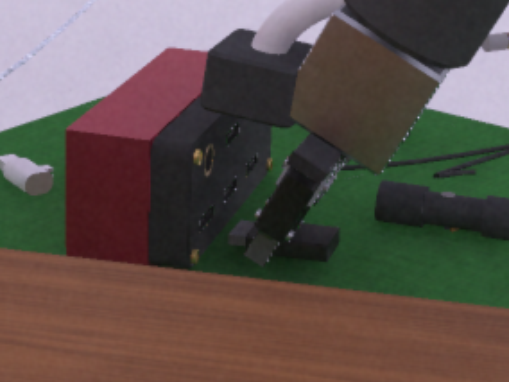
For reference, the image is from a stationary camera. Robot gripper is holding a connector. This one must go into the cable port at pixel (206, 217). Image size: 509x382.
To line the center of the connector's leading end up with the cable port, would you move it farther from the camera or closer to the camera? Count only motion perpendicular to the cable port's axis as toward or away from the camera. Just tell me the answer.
closer

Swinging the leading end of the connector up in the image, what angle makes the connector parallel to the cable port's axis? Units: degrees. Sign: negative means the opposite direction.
+1

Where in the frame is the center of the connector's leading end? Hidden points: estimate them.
(234, 231)

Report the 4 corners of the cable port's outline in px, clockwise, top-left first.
(213, 203), (213, 215), (199, 231), (200, 219)

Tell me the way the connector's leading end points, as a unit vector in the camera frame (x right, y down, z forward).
[-0.95, -0.13, 0.27]

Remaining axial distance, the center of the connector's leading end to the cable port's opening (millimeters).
9.6 mm

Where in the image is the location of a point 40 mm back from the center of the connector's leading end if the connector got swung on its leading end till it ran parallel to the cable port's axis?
(330, 245)

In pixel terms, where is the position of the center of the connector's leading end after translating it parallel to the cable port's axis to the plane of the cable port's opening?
(211, 228)

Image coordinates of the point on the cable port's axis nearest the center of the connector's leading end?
(229, 220)

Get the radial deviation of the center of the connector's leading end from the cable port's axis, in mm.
10.5 mm
